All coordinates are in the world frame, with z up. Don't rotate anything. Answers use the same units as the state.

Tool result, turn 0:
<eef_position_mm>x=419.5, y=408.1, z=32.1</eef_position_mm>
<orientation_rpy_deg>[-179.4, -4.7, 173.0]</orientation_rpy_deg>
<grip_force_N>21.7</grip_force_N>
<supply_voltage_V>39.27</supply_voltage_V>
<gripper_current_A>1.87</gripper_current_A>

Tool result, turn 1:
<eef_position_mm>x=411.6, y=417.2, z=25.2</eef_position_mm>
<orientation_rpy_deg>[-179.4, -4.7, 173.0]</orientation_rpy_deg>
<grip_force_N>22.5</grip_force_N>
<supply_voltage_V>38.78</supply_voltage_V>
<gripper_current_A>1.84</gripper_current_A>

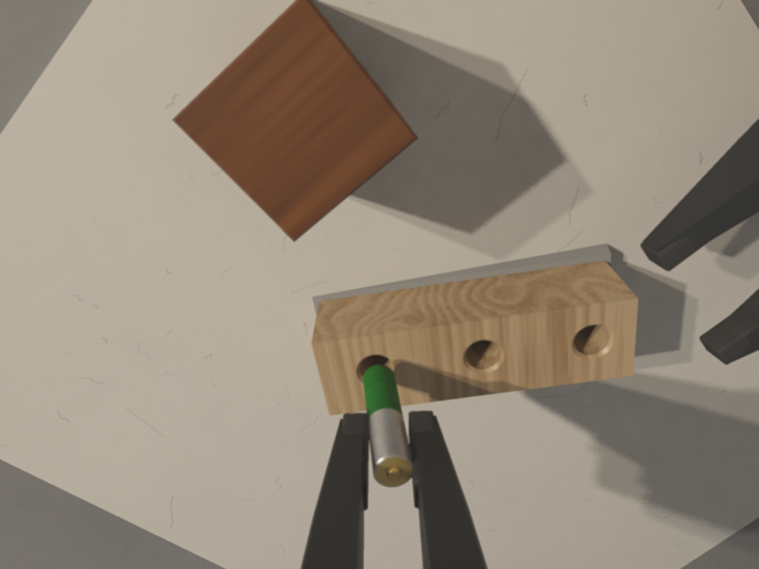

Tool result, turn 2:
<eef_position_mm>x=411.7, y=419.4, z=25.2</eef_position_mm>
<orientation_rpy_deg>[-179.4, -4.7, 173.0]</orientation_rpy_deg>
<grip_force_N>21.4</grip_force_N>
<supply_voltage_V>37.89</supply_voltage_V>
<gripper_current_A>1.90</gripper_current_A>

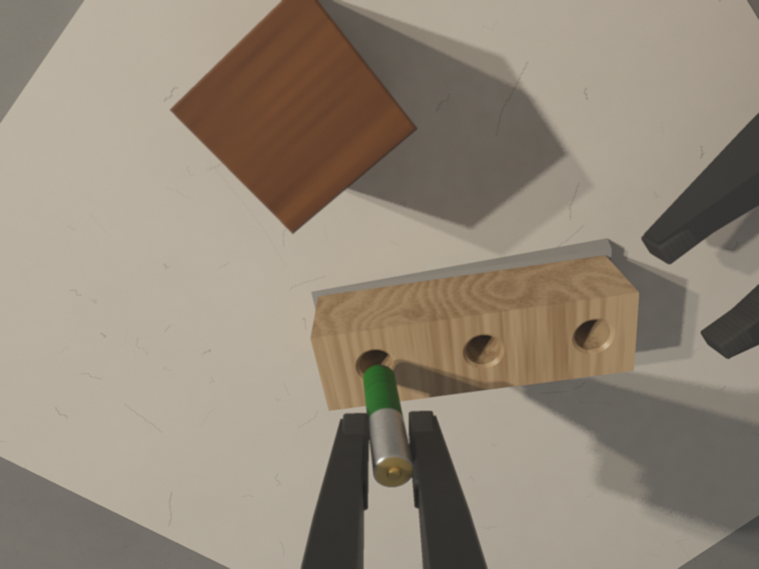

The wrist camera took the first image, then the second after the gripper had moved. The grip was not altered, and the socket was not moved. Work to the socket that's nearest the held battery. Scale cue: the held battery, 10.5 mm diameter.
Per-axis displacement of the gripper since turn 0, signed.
x=-7.8, y=11.3, z=-6.9
